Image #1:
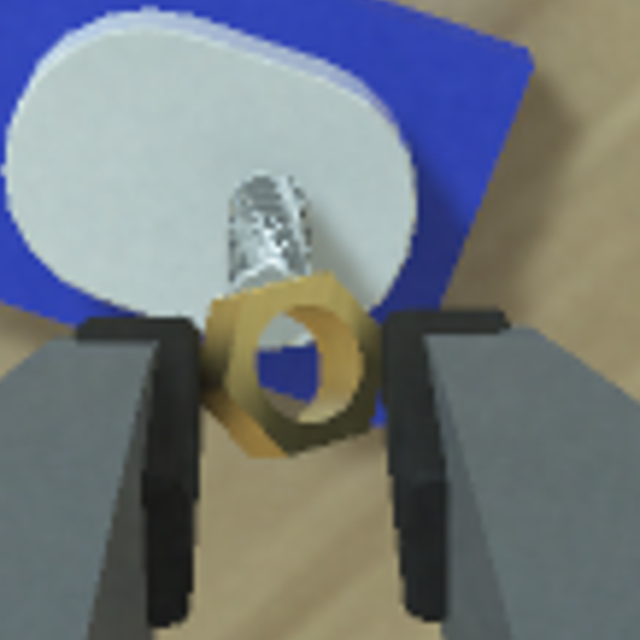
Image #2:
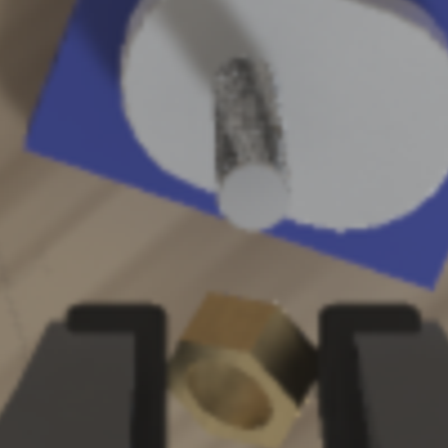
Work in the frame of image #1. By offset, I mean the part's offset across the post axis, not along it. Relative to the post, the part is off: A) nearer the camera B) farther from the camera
A

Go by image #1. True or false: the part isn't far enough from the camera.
True

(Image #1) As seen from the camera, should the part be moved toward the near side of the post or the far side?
far

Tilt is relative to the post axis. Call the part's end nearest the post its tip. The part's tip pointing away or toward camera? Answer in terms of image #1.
away

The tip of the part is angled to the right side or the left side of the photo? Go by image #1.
It is angled to the left side.

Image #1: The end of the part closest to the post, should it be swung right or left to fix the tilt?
It should be swung right.

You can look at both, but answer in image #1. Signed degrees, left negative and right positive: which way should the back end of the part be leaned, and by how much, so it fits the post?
-26°
